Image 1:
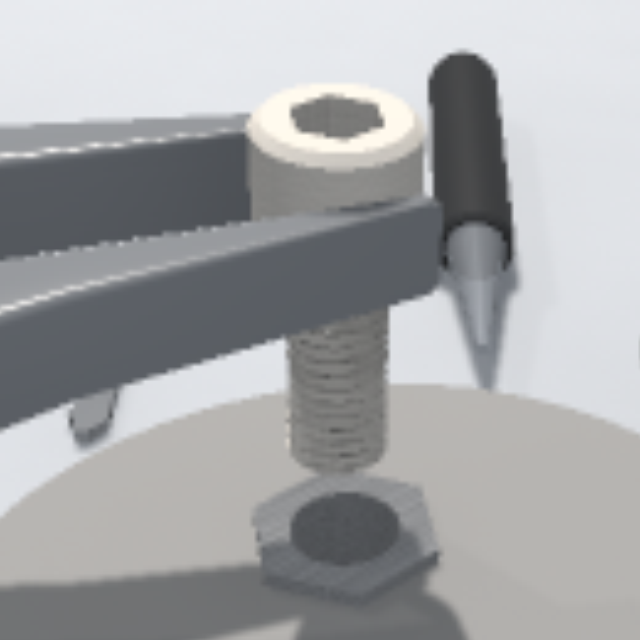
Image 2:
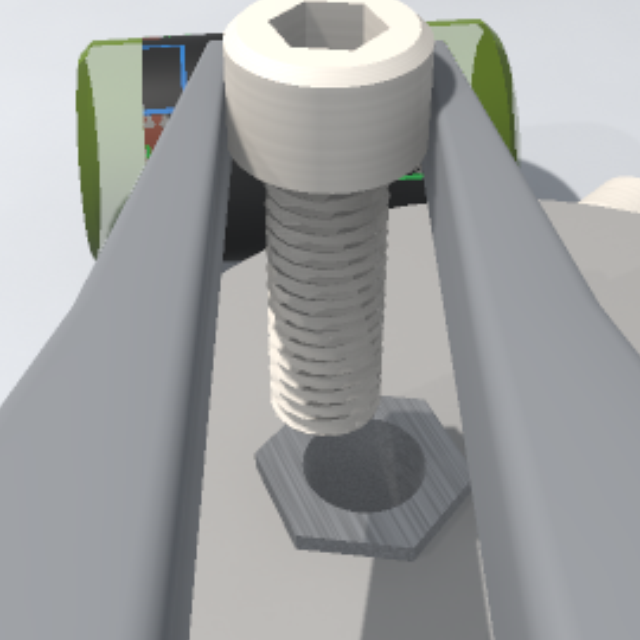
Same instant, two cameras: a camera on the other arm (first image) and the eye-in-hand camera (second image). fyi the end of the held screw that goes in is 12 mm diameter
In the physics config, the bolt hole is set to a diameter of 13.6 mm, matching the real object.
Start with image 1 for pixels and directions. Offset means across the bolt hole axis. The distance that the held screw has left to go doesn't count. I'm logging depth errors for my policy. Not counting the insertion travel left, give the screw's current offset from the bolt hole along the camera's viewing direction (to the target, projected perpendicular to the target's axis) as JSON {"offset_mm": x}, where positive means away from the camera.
{"offset_mm": 4.3}
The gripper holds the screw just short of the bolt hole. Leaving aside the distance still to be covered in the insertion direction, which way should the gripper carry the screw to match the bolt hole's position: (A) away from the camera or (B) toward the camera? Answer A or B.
B
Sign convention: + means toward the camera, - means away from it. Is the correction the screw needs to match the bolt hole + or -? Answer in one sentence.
The correction is +.
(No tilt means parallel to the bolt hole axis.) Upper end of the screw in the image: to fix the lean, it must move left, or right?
left
